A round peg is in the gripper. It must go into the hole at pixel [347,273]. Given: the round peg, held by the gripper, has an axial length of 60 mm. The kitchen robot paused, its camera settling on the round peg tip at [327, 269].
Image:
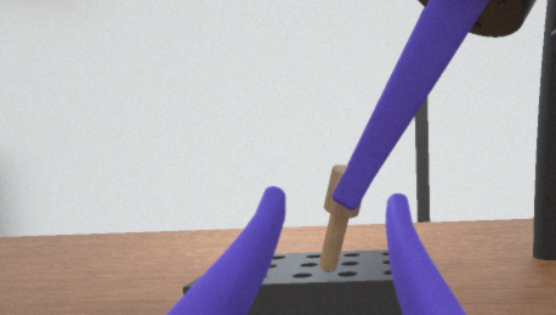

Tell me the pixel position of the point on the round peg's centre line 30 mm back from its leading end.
[338, 222]
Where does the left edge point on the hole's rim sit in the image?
[338, 274]
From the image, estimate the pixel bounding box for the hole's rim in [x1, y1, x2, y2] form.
[338, 271, 356, 276]
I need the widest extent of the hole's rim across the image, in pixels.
18 px
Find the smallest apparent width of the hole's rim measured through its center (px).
5 px
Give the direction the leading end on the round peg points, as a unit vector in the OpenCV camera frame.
[-0.23, 0.89, 0.39]
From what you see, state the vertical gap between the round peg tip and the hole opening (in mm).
5 mm
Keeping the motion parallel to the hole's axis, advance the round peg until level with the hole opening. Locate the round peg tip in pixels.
[327, 277]
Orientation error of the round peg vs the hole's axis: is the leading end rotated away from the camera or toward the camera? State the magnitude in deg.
Away, 16°
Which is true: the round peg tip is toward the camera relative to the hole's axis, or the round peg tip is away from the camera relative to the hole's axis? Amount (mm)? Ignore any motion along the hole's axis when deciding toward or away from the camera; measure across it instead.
Hard to tell from this view: somewhere between 11 mm toward and 2 mm away. A closer look or another angle would help.
